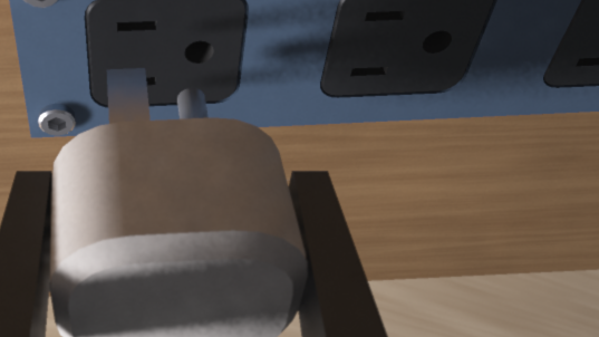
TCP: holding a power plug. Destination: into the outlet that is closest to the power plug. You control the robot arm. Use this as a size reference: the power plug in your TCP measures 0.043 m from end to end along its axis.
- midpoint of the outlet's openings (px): x=165, y=53
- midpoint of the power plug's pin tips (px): x=156, y=98
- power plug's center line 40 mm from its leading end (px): x=178, y=295
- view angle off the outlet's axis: 40°
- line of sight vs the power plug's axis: 42°
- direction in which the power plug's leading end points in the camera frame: [-0.06, -0.73, 0.68]
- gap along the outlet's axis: 8.8 mm
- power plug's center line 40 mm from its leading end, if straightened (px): x=178, y=299
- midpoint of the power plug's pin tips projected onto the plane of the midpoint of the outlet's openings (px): x=152, y=64
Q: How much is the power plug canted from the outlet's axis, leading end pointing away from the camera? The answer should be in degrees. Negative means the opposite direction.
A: 1
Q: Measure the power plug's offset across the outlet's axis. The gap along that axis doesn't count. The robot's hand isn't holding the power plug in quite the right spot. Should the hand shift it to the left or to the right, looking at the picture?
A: It should shift it to the right.
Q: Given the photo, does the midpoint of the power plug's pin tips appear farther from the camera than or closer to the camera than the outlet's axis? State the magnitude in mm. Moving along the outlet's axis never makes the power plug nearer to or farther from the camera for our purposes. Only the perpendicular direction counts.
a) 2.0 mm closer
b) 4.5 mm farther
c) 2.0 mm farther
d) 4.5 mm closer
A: c
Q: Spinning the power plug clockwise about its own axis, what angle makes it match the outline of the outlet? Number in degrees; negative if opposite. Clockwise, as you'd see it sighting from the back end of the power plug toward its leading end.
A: 0
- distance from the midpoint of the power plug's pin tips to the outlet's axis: 3.2 mm
